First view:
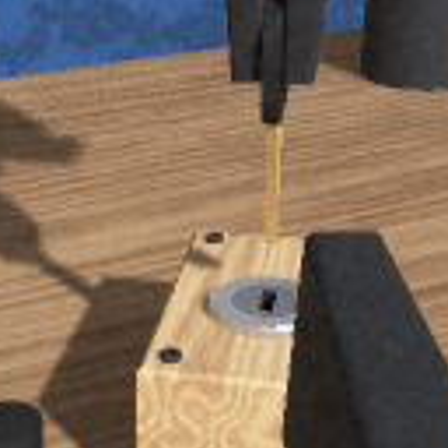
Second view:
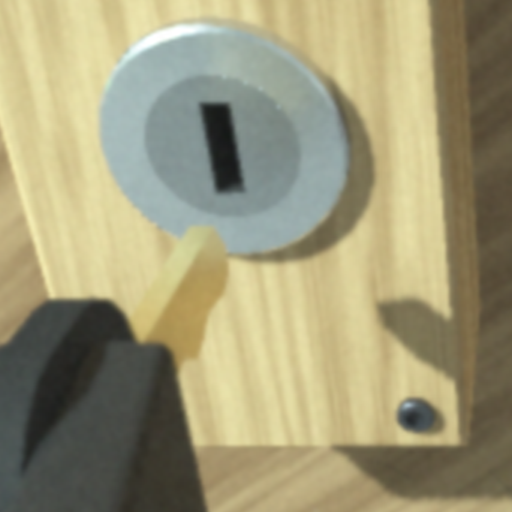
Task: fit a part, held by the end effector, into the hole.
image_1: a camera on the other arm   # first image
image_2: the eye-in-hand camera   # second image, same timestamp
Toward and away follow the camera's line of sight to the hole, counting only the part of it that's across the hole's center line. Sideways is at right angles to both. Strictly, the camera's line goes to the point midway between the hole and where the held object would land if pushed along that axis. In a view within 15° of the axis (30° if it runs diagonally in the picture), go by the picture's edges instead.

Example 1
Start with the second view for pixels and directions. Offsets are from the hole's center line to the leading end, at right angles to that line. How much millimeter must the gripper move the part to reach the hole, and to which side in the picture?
3.2 mm to the left
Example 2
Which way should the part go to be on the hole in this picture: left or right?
left
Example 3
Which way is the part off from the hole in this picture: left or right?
right
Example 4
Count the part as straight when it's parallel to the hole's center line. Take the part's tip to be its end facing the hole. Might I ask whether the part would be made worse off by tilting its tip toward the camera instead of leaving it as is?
No
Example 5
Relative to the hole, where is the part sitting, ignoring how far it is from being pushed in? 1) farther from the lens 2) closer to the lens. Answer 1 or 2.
1
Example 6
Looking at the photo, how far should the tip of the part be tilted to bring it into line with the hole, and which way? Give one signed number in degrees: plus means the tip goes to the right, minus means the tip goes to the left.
-4°
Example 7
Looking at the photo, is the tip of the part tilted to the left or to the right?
To the right.
